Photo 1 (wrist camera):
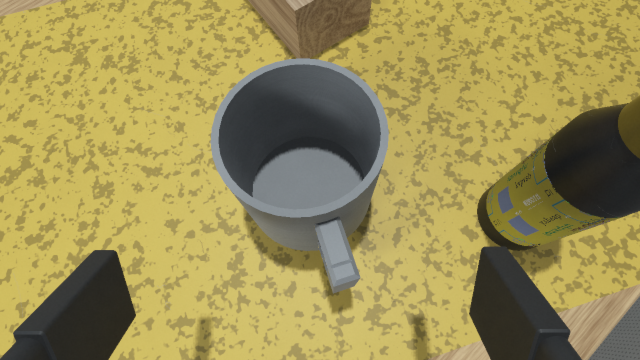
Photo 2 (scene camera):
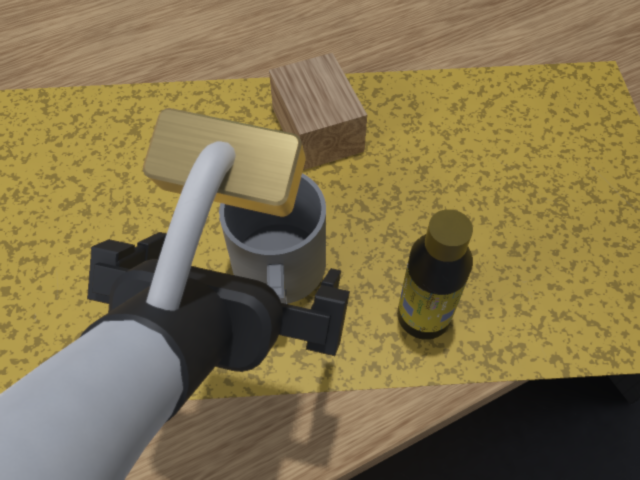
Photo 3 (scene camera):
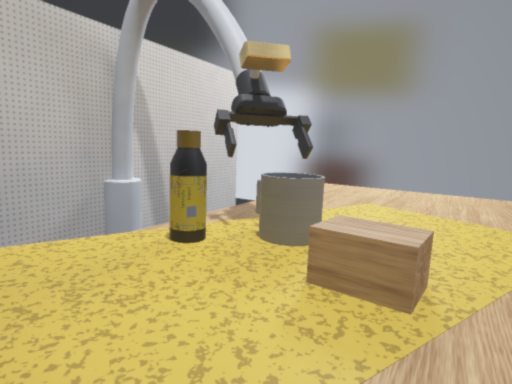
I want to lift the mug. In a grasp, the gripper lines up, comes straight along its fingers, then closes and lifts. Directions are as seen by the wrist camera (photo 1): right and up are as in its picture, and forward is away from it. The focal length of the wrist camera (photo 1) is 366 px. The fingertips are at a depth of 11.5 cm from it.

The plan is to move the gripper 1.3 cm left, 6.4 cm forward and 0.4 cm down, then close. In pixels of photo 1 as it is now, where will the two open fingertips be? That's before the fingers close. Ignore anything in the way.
(169, 254) and (391, 252)

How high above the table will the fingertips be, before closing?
4.5 cm

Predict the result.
It's held firmly, and lifts cleanly.
